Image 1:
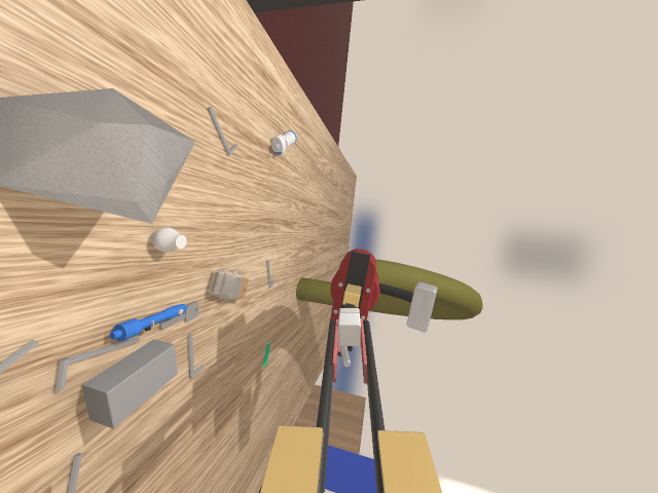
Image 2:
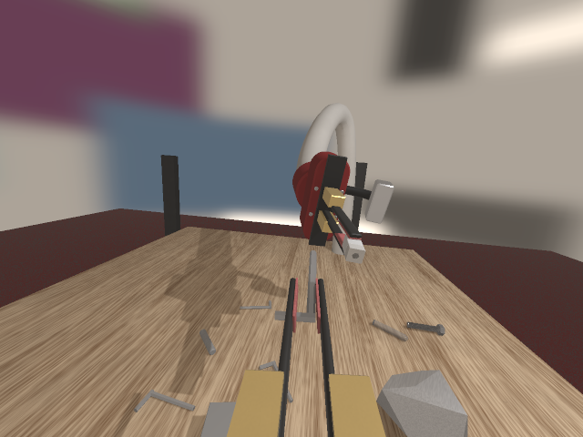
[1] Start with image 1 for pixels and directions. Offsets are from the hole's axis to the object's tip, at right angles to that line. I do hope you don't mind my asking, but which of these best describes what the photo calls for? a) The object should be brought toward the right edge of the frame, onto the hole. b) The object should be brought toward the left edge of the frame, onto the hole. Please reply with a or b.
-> a
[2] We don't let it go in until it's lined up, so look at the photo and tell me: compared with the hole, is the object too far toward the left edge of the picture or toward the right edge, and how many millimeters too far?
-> Toward the left edge, 1.3 mm
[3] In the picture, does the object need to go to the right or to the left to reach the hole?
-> It needs to go to the right.
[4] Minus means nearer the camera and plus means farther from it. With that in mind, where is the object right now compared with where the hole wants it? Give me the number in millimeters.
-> +32.8 mm
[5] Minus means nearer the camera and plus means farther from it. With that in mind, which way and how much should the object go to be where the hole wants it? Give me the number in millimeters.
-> -32.8 mm
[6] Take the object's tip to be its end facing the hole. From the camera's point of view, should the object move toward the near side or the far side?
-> Toward the near side.
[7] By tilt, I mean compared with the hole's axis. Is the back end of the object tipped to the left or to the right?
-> left
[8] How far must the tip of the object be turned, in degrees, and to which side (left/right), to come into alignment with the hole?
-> 8 degrees, left
